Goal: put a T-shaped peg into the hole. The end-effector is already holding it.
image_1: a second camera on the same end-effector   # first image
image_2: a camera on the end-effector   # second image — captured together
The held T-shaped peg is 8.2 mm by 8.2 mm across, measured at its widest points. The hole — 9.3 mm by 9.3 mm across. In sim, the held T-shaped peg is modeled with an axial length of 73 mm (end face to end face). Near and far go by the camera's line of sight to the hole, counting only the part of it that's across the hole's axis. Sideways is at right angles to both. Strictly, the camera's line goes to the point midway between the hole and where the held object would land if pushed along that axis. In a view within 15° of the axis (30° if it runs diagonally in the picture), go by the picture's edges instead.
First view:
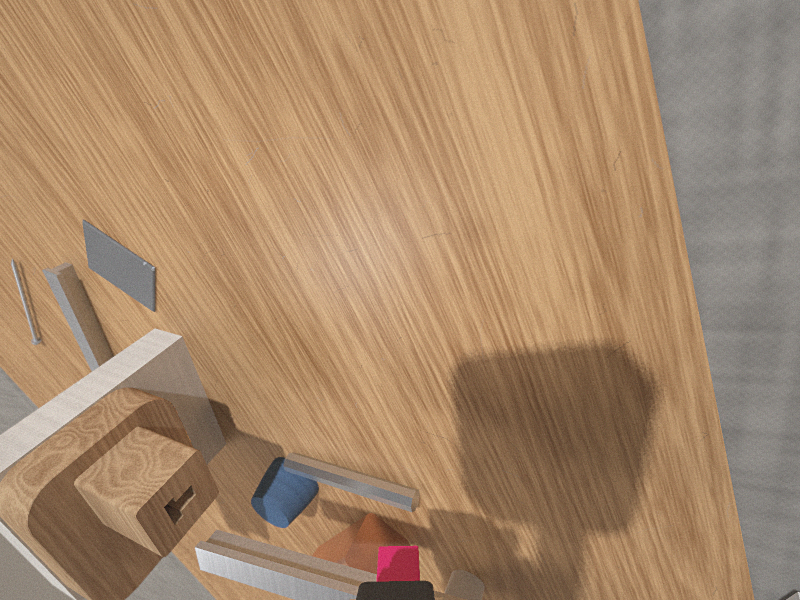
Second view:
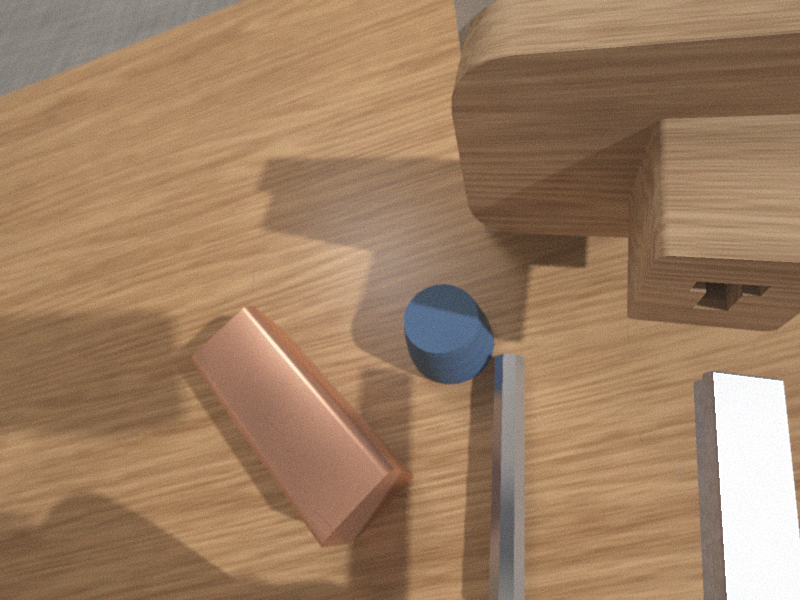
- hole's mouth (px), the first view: (181, 502)
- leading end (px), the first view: (207, 545)
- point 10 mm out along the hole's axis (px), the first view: (207, 514)
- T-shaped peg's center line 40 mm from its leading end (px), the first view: (338, 584)
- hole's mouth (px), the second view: (721, 297)
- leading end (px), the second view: (725, 378)
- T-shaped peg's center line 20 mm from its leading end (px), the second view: (737, 545)
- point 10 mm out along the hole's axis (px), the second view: (725, 358)
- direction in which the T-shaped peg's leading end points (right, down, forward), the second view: [0.14, -0.95, 0.28]
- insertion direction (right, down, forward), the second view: [0.21, -0.90, 0.38]
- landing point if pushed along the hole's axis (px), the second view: (718, 277)
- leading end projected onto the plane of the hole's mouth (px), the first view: (168, 525)

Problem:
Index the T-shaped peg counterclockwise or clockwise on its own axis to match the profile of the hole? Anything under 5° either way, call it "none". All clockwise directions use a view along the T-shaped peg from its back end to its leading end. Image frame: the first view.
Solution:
counterclockwise

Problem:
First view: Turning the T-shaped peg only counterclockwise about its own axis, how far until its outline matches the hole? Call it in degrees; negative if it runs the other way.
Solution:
13

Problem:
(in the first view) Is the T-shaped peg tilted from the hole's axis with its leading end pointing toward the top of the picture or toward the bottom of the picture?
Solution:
down

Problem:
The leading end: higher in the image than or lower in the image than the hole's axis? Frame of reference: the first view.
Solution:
lower

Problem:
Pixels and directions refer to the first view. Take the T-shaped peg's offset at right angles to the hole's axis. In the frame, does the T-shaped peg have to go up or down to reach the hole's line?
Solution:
It has to go up in the frame.

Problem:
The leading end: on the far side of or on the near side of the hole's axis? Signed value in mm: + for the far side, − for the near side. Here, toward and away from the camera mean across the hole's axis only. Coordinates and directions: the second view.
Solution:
-7
